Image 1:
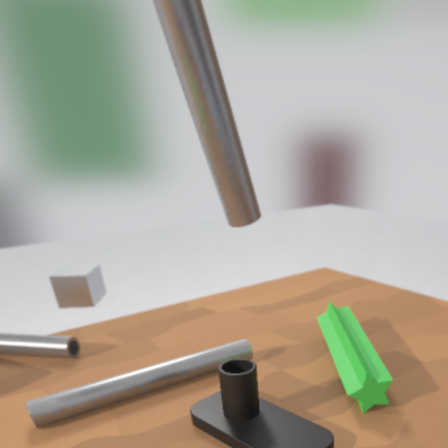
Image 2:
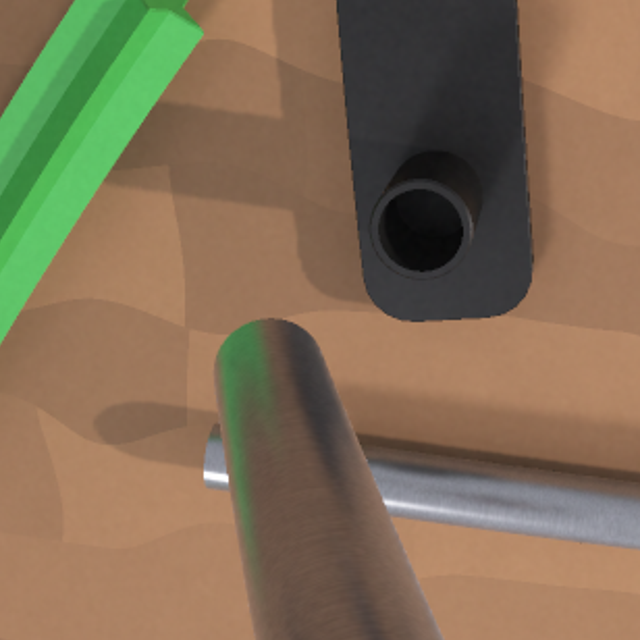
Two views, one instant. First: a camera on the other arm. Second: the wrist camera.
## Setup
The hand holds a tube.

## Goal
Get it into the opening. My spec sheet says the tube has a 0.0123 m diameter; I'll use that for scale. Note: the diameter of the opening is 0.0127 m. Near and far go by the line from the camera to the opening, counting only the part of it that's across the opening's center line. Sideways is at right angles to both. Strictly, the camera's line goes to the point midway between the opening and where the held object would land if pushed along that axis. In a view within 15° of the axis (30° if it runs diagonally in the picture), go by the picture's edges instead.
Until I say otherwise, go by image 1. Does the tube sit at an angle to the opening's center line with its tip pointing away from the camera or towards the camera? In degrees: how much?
13 degrees away

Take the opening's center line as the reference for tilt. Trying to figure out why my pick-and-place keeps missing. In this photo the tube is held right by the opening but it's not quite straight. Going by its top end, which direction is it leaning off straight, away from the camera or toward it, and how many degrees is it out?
Toward the camera, 13°

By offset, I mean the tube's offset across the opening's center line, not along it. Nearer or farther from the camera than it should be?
farther

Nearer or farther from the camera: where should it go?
nearer

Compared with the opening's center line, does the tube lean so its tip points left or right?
right

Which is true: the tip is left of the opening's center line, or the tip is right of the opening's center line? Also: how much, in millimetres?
7 mm right
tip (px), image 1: [244, 219]
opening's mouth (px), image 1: [237, 366]
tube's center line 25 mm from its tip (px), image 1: [220, 140]
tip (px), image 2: [269, 372]
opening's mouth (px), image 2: [420, 230]
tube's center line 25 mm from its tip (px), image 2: [294, 465]
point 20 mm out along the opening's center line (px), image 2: [402, 269]
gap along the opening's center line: 54 mm
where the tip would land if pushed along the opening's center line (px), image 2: [353, 239]
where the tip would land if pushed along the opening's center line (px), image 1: [254, 357]
